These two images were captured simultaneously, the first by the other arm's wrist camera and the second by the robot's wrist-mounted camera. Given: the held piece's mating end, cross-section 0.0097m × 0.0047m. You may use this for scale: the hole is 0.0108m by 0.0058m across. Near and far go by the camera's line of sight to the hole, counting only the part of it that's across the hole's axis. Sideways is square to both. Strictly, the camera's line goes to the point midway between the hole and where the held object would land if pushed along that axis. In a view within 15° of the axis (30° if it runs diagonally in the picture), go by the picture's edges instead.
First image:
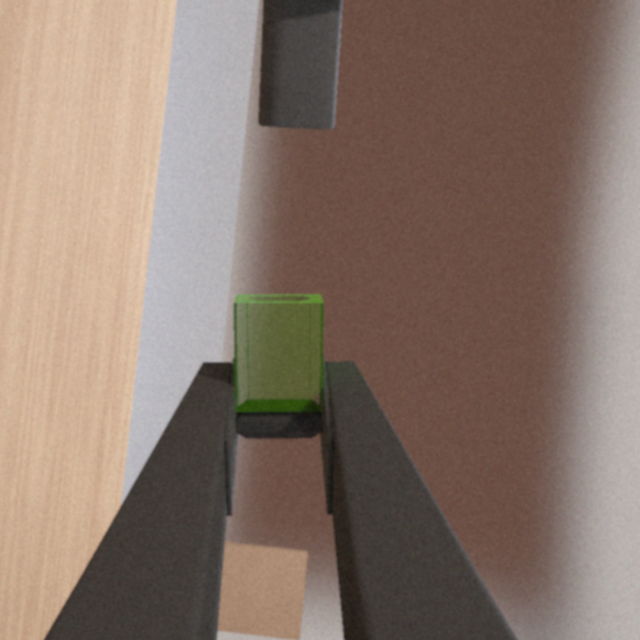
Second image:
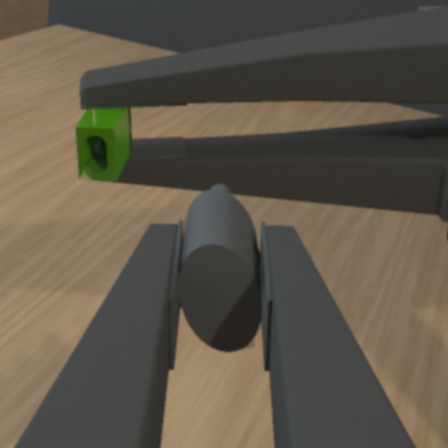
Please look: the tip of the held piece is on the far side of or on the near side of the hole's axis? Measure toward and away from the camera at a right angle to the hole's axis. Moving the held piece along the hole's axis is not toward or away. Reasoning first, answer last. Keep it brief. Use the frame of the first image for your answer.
The first image: tip at (296, 127), hole at (278, 298)
The second image: tip at (222, 202), hole at (96, 154)
Let g be the gap along the axis, d the offset away from the first image's camera, and s the offset to the right in the first image
s ≈ 2.6 mm
In the first image it looks 21.3 mm out along the axis: 0.99 g + 0.15 d = 21.3
In the second image it looks 29.4 mm across the axis (right is positive): -0.88 d - 0.47 s = 29.4
Solving: g = 26.8 mm, d = -34.8 mm
Final answer: near side

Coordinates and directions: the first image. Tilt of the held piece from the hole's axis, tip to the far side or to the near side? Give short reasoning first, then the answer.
If it were straight, the held piece would be seen about 92° from end-on
It's seen about 88° from end-on
Its rear end leans 92 - 88 = 4° to the near side, so its tip points to the far side
Final answer: far side

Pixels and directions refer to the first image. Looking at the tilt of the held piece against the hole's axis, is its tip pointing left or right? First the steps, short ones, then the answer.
Tip at (296, 127)
10 mm back along its center line: (300, 43)
If it were straight, that would be at (296, 43)
The difference has a component of 4.6 px right
At about 8.18 px/mm, that's 4.6 / 8.18 = 0.6 mm
Its rear end leans asin(0.6 / 10) = 3° that way, so its tip points left
Final answer: left

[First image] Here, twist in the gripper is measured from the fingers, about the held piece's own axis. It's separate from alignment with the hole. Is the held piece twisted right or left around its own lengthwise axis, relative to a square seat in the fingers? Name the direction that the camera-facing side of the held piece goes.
right

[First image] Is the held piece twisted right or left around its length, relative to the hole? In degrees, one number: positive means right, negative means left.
14

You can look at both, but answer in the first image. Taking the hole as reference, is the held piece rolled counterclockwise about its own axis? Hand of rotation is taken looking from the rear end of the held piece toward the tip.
yes
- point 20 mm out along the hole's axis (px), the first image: (277, 179)
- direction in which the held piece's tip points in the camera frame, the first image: [-0.06, 0.96, 0.27]
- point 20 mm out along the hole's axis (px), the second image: (76, 190)
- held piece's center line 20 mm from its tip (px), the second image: (221, 244)
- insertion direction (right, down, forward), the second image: [0.05, -0.43, 0.90]
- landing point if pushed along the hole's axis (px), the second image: (231, 153)
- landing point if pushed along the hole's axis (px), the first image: (296, 339)
